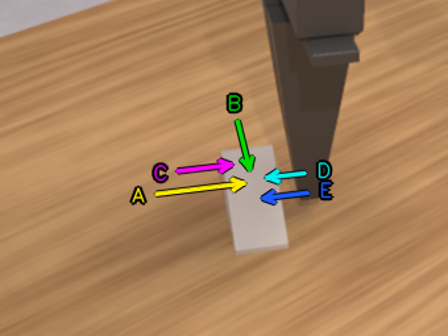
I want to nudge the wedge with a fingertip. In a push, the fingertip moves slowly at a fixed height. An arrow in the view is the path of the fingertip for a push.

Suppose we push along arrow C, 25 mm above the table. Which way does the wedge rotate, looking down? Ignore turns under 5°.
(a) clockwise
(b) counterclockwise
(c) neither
a
